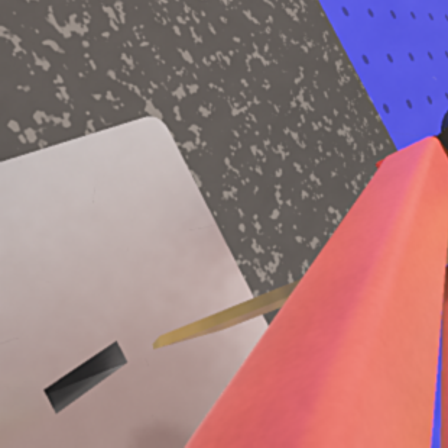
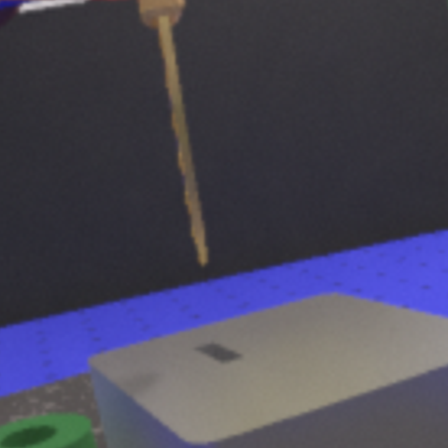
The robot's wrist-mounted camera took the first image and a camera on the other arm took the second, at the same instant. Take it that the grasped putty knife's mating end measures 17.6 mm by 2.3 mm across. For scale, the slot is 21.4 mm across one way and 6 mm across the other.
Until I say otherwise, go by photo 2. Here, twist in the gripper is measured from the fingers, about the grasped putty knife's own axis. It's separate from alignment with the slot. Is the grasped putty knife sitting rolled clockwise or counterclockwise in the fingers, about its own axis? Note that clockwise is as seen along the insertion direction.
clockwise
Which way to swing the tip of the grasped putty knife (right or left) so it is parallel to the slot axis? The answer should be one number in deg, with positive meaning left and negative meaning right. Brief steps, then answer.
Tip at x=203, y=261
50 mm back along its center line: x=169, y=64
If it were straight, that would be at x=169, y=64
The difference has a component of 0.0 px right
At about 4.06 px/mm, that's 0.0 / 4.06 = 0.0 mm
Its tail end leans asin(0.0 / 50) = 0° that way
So: 0
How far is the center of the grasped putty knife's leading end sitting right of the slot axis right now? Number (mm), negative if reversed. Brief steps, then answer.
Tip at x=203, y=261, slot at x=218, y=352
Gap along the axis ≈ 24.3 mm
Pushed straight in, it lands at x=220, y=353
Its miss has a component of 1.7 px right
Scale that way ≈ 3.86 px/mm
Offset = 1.7 / 3.86 = 0.4 mm
So: 0.4
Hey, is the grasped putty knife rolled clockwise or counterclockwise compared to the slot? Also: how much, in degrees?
clockwise, 17°
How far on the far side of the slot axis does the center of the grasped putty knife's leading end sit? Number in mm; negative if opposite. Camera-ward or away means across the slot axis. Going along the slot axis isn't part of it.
-1.8
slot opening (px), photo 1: x=88, y=375
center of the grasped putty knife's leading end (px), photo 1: x=167, y=342
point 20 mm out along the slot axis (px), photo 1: x=147, y=351
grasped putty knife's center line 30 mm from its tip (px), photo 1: x=268, y=302
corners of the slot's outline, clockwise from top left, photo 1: x=43, y=389, x=116, y=340, x=127, y=362, x=56, y=414
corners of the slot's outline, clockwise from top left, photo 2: x=193, y=348, x=213, y=342, x=244, y=356, x=222, y=363
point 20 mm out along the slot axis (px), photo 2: x=204, y=277
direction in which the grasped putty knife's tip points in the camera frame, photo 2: [0.15, 0.96, 0.23]
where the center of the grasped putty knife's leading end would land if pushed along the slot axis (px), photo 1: x=94, y=371
